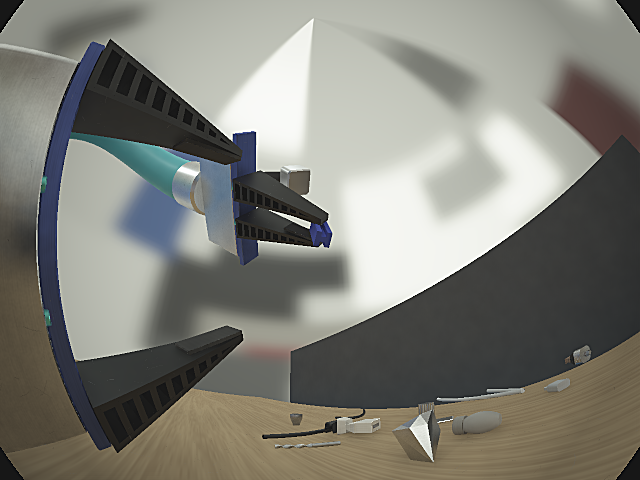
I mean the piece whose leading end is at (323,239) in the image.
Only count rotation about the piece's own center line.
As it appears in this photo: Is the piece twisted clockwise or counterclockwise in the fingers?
clockwise
